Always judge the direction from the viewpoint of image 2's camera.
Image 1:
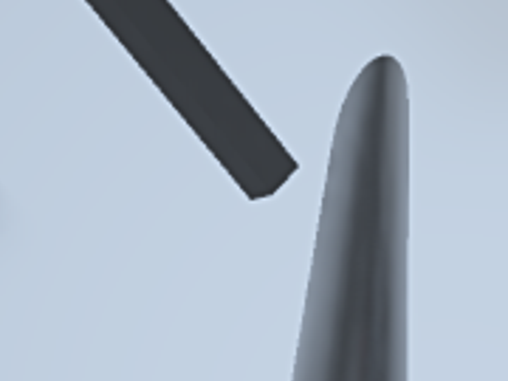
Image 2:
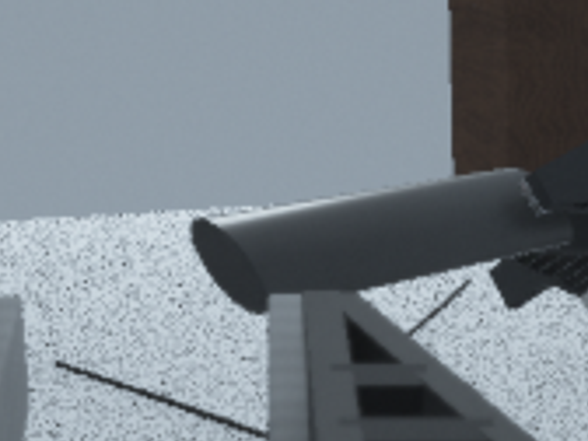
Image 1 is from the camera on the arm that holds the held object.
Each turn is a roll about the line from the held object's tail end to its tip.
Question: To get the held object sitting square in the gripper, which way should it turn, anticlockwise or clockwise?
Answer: Clockwise
